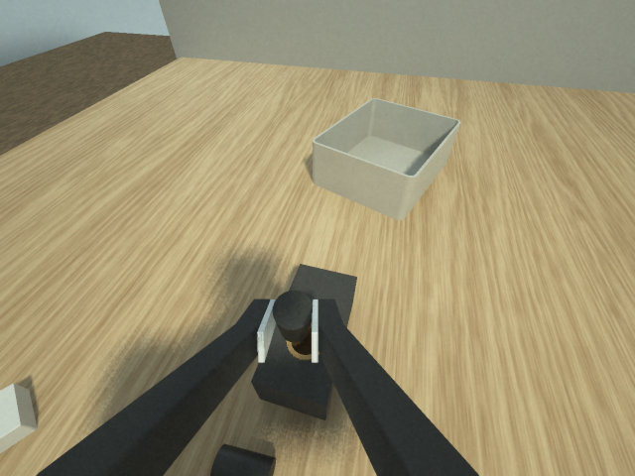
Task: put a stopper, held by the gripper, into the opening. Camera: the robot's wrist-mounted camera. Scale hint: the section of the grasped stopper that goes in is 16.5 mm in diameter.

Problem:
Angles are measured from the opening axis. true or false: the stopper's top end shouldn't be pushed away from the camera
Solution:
false

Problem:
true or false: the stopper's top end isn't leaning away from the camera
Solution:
true

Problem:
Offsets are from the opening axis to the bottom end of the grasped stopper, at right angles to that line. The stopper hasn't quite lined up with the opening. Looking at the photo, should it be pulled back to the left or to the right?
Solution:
It should be pulled back to the right.

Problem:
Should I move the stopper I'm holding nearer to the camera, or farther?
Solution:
I should move it farther.
